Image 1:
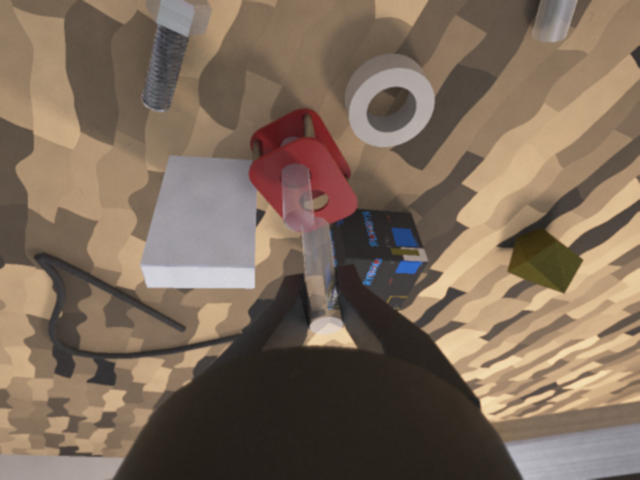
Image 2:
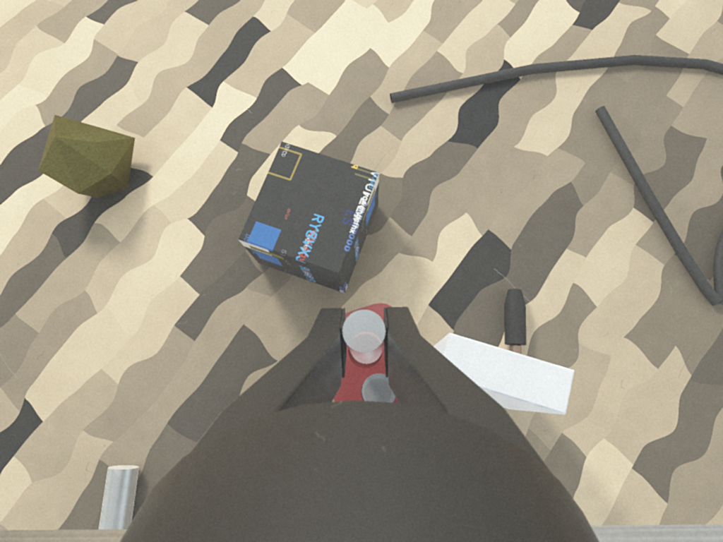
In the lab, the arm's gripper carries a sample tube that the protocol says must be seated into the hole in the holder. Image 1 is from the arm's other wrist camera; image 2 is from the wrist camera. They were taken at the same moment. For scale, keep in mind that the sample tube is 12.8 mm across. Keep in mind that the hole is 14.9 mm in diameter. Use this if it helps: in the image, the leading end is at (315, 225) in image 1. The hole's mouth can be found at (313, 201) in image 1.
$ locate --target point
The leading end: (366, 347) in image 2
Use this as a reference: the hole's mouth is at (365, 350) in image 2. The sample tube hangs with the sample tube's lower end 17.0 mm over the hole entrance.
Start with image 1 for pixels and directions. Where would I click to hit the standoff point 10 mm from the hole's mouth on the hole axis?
(315, 215)

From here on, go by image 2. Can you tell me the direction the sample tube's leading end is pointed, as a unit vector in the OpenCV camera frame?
[0.02, 0.25, 0.97]

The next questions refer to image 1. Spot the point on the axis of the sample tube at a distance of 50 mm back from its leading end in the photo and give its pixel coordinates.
(325, 318)

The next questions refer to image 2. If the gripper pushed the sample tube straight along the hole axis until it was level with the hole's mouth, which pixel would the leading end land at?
(367, 351)

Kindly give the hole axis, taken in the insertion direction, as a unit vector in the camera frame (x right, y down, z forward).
[0.02, 0.25, 0.97]

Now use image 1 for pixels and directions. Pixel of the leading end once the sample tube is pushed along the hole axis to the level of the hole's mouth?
(312, 201)

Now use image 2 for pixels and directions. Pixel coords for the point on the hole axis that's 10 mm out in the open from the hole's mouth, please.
(364, 348)

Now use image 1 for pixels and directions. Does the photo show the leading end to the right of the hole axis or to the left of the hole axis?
Left

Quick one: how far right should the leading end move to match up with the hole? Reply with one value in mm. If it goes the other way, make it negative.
1

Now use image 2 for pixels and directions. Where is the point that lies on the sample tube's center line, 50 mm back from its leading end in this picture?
(364, 332)

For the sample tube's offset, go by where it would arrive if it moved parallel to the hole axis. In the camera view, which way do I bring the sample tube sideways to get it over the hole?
To the left

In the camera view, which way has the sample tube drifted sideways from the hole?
To the right
